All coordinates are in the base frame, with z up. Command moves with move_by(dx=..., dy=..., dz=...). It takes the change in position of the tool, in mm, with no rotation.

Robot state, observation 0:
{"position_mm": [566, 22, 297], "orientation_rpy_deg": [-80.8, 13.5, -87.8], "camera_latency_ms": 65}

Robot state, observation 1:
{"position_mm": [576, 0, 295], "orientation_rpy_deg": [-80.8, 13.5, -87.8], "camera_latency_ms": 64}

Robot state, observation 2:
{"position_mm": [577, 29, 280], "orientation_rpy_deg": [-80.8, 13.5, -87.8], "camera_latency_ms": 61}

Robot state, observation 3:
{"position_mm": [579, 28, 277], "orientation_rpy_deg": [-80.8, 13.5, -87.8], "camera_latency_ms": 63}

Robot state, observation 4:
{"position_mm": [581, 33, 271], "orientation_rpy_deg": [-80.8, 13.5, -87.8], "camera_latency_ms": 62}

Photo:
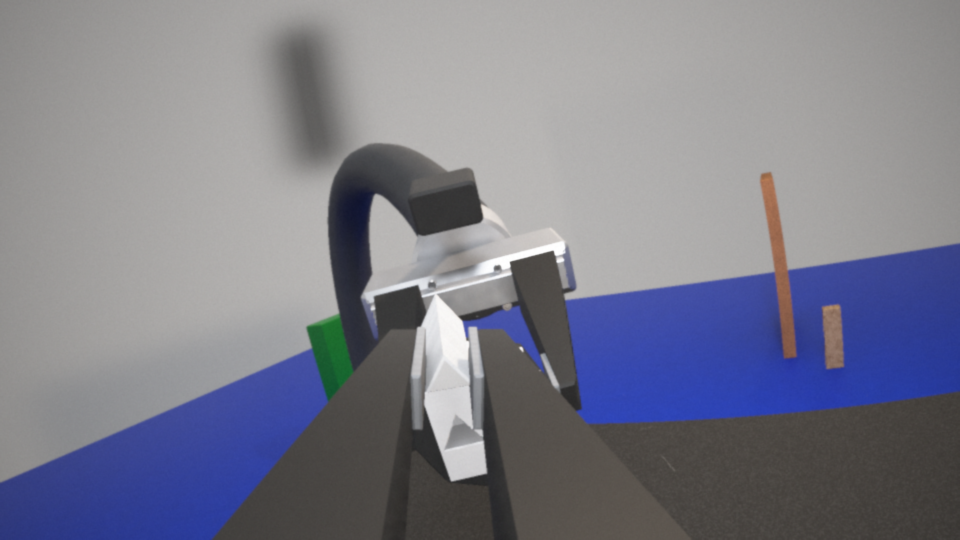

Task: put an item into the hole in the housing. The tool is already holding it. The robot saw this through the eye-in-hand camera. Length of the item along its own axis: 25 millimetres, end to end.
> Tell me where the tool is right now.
[581, 33, 271]
